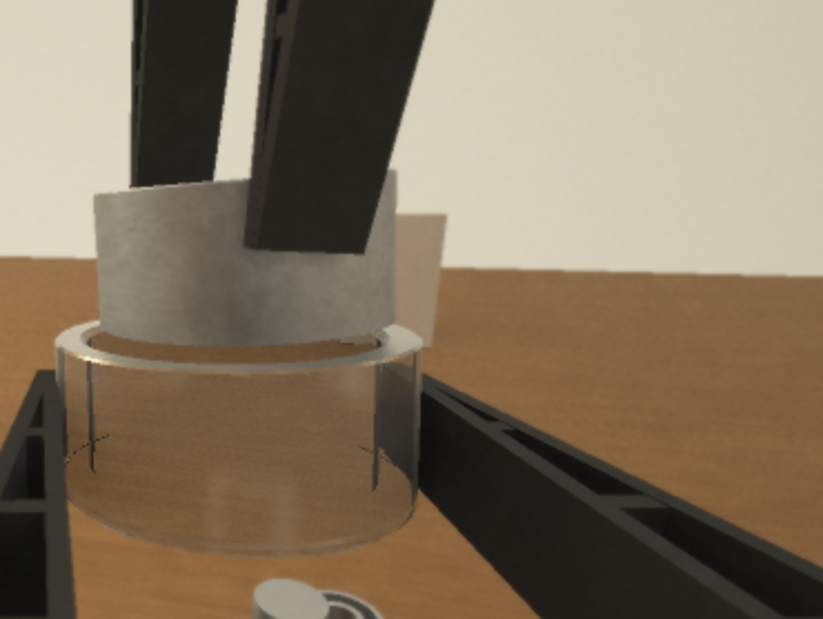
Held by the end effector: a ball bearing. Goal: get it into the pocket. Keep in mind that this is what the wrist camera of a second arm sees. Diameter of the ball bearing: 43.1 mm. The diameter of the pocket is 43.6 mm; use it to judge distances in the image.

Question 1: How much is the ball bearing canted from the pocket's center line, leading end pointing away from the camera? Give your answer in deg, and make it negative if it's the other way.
0
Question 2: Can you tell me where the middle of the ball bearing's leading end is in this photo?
(239, 318)
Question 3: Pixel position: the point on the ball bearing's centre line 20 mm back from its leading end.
(235, 188)
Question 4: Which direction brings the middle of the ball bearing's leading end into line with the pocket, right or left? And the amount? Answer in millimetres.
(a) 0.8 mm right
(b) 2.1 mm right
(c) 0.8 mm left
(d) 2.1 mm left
d
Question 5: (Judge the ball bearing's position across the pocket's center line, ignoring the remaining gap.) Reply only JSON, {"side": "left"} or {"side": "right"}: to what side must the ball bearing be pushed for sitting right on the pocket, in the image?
{"side": "left"}
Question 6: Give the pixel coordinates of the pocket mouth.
(225, 333)
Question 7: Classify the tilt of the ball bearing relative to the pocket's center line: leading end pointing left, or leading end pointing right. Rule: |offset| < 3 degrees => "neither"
neither
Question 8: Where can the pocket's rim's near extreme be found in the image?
(224, 362)
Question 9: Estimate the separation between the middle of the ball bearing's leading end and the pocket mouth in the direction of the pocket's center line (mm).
2.2 mm
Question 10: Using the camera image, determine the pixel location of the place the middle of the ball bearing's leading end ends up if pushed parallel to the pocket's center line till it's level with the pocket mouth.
(239, 332)
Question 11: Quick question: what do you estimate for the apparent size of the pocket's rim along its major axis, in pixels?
295 px
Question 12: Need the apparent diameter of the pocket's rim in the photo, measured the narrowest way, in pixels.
50 px
